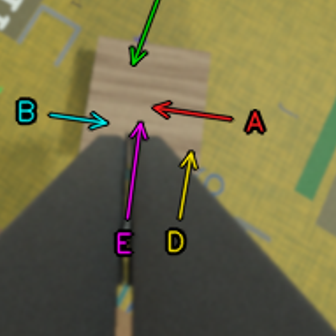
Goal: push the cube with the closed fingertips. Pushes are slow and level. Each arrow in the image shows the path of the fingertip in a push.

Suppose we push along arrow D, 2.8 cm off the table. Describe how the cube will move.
It slides, and turns counterclockwise by about 15° (seen from above).
